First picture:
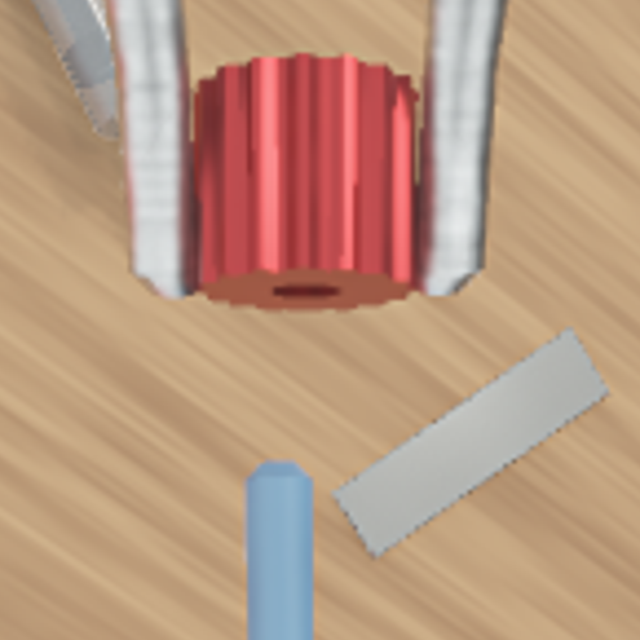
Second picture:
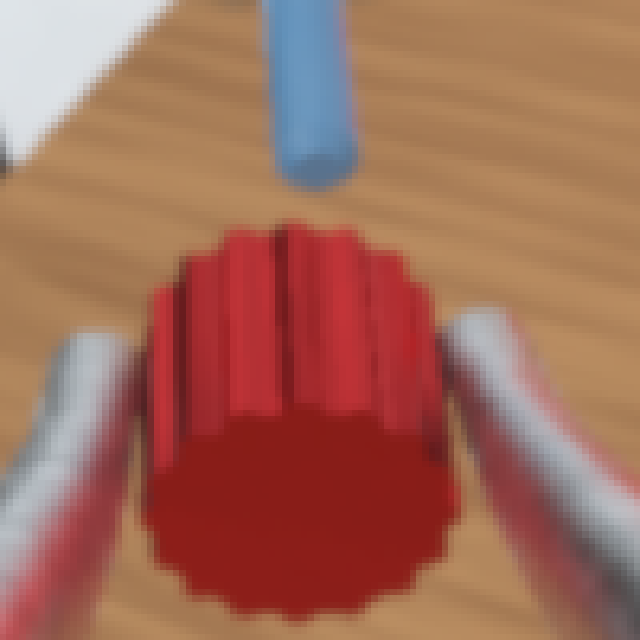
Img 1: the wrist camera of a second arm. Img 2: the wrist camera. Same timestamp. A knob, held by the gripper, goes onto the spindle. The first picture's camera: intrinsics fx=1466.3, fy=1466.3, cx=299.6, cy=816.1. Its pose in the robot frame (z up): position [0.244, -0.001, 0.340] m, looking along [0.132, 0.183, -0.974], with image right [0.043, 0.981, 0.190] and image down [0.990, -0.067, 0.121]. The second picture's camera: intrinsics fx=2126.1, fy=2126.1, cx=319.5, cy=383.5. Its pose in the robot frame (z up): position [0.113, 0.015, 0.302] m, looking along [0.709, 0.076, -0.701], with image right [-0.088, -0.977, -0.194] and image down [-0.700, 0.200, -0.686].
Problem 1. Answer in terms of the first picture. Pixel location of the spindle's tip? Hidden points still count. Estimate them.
(278, 463)

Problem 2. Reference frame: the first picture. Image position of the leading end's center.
(306, 291)

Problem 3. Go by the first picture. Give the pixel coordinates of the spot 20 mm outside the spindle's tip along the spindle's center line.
(275, 229)

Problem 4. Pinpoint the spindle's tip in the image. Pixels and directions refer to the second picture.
(318, 170)

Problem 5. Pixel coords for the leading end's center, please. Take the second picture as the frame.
(291, 335)

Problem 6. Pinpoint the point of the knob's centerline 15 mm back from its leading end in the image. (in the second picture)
(300, 499)

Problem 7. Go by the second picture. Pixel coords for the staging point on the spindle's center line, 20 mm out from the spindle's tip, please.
(336, 361)

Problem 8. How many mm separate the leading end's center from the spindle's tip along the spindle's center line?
15.1 mm

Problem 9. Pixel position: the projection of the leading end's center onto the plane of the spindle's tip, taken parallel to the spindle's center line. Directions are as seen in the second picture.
(281, 193)

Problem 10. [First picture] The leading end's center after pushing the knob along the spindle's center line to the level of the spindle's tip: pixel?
(308, 464)

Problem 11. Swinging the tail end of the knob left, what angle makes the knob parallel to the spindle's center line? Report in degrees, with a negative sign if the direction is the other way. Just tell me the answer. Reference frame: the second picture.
-0.7

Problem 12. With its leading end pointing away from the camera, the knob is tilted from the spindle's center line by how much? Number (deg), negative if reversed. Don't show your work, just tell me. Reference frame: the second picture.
0.0

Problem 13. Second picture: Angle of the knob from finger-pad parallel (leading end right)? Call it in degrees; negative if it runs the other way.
0.7

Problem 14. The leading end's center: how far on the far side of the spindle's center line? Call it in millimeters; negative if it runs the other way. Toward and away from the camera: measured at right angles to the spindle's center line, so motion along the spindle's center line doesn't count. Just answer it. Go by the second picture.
1.8

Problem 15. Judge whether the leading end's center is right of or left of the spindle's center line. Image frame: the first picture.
right

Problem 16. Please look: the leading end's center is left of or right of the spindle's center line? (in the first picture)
right
